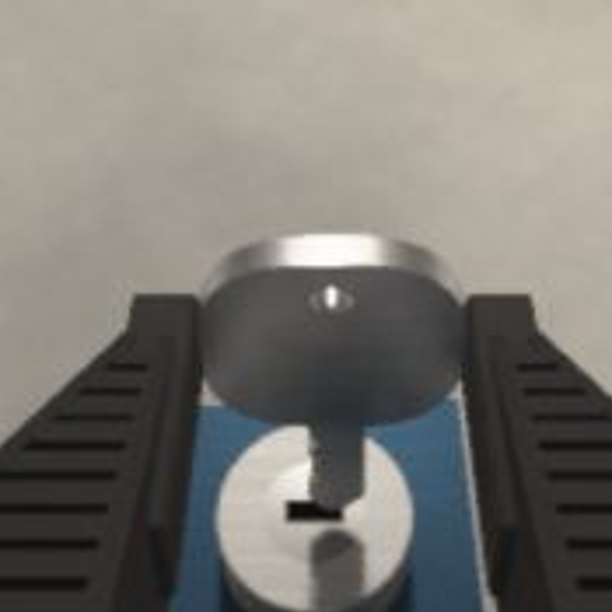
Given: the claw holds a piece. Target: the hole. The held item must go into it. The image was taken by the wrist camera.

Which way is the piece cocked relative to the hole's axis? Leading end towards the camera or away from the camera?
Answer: Towards
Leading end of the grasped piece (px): (334, 499)
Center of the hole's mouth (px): (314, 511)
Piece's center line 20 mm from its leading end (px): (333, 409)
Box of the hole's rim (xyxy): [284, 499, 344, 523]
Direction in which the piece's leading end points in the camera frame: [0.01, 0.73, 0.68]
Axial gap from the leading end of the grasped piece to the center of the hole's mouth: 4.9 mm
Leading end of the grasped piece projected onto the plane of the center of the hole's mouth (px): (334, 514)
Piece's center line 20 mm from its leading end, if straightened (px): (334, 424)
